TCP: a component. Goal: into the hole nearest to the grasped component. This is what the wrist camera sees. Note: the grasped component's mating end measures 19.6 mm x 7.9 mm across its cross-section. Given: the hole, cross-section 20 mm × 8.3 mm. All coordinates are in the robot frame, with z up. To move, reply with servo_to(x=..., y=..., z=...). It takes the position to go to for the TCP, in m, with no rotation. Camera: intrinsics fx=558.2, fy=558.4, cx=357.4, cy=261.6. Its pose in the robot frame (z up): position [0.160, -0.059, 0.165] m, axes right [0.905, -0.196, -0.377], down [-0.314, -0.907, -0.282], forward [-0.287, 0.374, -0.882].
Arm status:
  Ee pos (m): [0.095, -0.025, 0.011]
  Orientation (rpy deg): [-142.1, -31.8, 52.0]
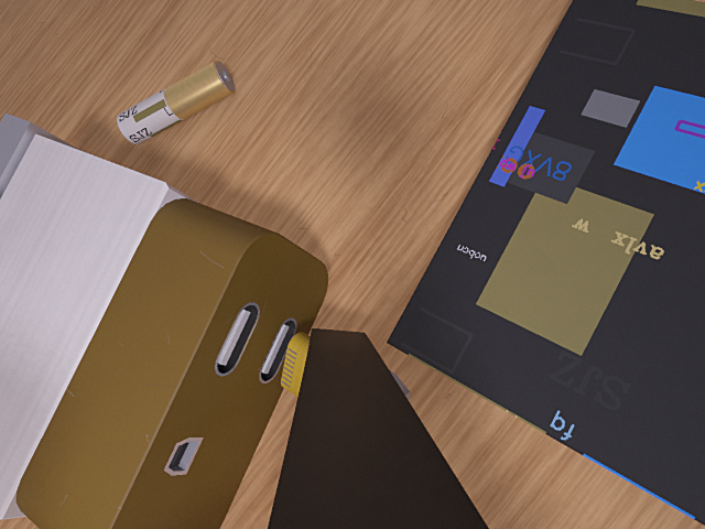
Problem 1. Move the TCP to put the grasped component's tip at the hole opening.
servo_to(x=0.091, y=-0.021, z=0.012)
